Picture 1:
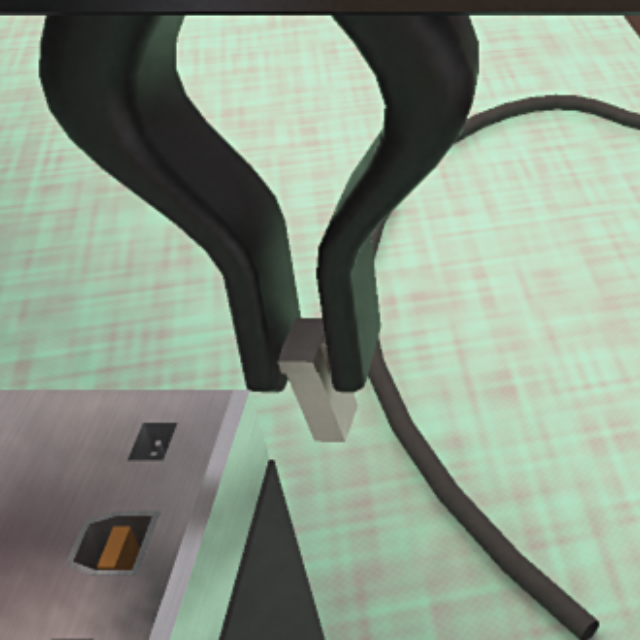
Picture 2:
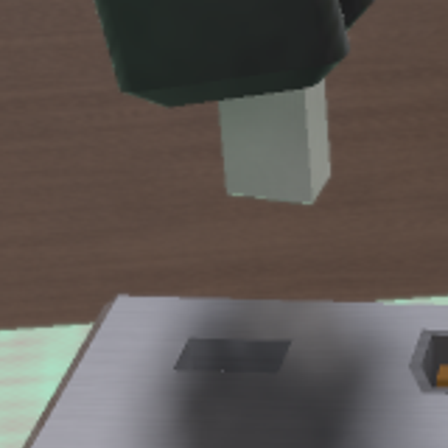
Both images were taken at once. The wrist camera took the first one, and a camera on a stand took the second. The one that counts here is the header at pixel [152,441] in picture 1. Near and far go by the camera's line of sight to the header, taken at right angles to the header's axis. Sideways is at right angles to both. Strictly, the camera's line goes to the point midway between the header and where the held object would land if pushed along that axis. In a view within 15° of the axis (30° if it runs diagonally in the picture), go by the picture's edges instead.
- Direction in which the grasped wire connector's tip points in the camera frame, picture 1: [0.11, 0.70, 0.71]
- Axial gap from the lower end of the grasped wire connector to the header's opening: 1.3 mm
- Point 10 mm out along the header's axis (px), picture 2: [220, 225]
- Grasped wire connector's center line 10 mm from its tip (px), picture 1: [317, 374]
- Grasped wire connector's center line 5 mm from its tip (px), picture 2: [274, 130]
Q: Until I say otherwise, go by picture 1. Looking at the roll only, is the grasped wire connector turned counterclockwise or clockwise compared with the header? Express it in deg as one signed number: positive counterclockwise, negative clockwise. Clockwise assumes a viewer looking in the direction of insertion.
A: -7
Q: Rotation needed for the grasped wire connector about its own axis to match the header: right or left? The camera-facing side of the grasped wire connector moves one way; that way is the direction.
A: Right
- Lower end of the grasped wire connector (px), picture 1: [337, 424]
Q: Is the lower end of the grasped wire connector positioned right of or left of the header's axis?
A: Right
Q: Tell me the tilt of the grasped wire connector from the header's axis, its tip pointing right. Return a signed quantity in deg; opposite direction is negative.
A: 7
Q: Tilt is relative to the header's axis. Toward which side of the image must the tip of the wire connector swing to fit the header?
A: Left
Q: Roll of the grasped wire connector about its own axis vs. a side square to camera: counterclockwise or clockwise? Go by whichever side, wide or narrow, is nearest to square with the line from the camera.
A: Clockwise
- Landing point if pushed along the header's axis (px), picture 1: [338, 431]
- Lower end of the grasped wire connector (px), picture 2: [279, 187]
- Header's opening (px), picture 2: [232, 355]
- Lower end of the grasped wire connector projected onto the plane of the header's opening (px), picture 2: [280, 203]
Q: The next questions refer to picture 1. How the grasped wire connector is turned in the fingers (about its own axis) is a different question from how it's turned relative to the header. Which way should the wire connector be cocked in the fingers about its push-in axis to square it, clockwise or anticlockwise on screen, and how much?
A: anticlockwise, 7°
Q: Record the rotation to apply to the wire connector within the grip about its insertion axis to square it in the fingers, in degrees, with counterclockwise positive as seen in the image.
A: +7°
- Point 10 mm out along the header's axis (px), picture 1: [132, 390]
